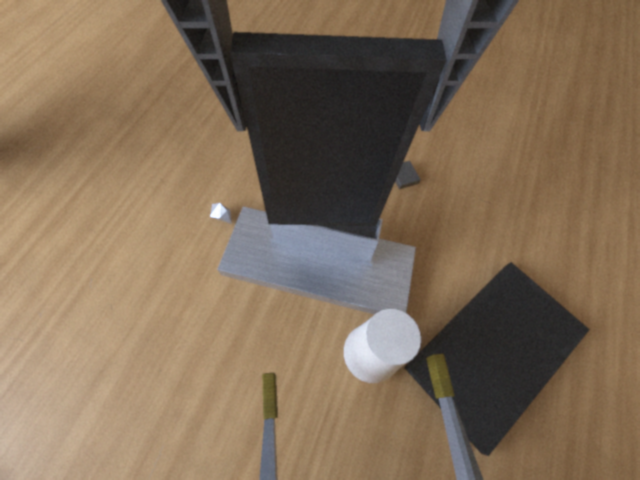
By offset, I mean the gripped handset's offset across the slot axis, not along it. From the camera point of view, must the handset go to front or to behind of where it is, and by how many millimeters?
To behind, 7 mm

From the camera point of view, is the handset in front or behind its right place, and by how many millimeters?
In front, 7 mm

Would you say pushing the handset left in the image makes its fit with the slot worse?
Yes

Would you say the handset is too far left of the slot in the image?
Yes

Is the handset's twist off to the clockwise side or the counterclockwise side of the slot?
counterclockwise
